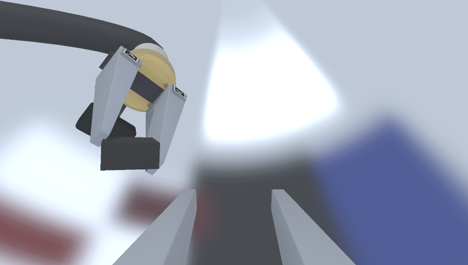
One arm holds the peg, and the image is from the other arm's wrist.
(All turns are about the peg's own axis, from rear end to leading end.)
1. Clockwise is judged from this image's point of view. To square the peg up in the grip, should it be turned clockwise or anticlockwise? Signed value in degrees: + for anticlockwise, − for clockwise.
-31
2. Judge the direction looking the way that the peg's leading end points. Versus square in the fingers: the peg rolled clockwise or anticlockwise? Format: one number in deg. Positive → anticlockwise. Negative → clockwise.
-31
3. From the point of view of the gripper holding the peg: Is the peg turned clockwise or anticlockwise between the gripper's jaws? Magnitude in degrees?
31 degrees clockwise
